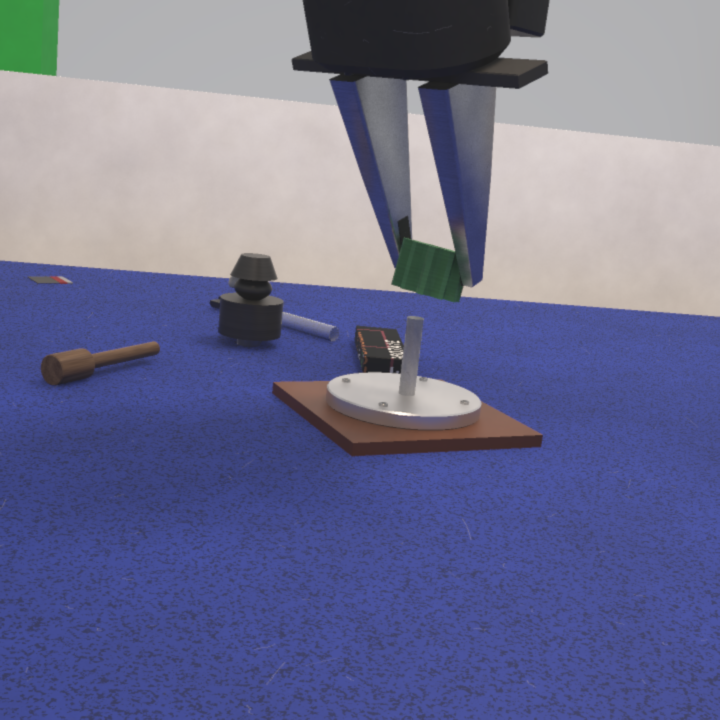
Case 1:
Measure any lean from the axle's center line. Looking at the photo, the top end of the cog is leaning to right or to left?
right
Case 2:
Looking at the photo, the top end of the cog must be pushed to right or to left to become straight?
left
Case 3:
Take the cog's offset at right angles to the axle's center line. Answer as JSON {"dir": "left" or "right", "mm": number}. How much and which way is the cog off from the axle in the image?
{"dir": "right", "mm": 3.0}
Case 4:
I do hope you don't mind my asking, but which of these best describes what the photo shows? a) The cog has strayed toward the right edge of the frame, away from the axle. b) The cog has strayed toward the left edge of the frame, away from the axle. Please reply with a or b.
a
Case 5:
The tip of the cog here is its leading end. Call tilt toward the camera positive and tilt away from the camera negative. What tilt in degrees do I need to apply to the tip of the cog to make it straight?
-5°
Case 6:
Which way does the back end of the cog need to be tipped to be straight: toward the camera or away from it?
The back end needs to be tipped toward the camera.
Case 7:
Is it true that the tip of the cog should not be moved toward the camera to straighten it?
Yes
